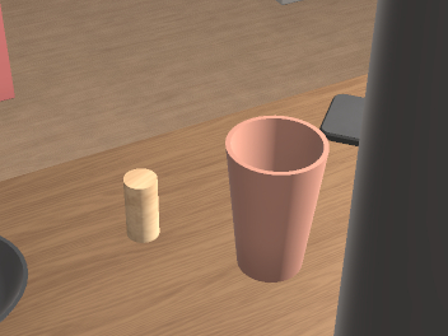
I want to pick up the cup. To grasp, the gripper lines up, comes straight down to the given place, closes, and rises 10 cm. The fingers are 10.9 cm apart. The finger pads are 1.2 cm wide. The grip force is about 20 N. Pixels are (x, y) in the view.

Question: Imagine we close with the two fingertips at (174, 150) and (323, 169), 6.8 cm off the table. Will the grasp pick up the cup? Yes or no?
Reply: No
